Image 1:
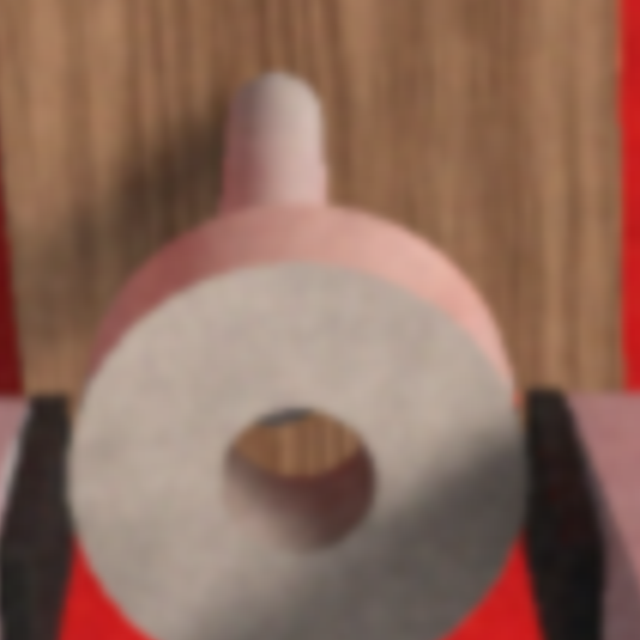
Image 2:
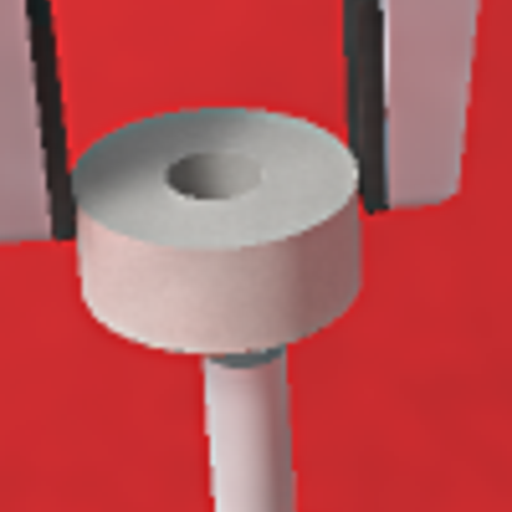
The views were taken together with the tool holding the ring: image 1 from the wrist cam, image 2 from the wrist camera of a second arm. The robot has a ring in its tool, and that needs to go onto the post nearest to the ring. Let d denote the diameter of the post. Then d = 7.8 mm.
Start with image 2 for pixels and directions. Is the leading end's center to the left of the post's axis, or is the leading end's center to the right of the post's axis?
left
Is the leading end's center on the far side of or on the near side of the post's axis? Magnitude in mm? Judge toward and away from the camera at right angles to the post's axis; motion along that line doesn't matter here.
0 mm
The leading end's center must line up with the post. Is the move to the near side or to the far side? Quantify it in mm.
0 mm
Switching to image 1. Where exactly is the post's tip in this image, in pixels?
(272, 367)
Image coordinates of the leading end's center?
(297, 408)
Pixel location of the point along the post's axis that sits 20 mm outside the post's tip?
(270, 501)
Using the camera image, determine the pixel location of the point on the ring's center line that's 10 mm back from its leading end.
(298, 477)
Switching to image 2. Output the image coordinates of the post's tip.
(243, 345)
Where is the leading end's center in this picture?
(222, 281)
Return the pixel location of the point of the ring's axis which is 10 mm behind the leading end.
(215, 182)
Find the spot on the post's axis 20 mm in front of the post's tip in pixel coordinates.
(229, 149)
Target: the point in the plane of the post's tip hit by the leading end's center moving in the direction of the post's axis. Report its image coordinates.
(227, 347)
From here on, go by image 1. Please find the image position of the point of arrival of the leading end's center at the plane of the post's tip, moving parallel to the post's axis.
(296, 365)
